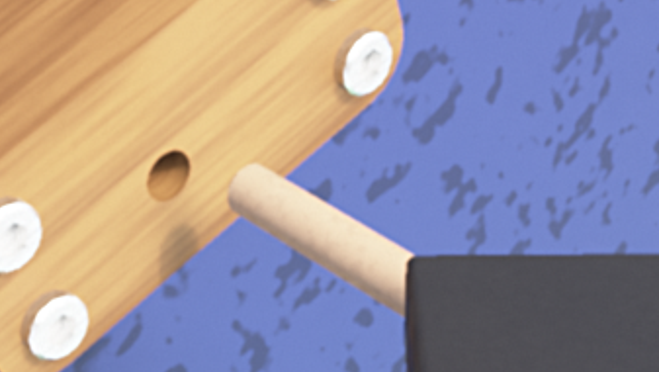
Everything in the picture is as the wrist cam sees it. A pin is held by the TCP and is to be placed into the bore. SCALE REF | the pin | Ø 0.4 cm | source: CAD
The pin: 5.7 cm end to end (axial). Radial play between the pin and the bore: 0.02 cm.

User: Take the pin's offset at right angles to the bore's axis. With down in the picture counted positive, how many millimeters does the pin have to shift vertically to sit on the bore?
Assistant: 2.3 mm
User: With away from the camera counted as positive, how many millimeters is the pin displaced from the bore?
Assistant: -1.5 mm
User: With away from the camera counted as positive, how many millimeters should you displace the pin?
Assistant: 1.5 mm
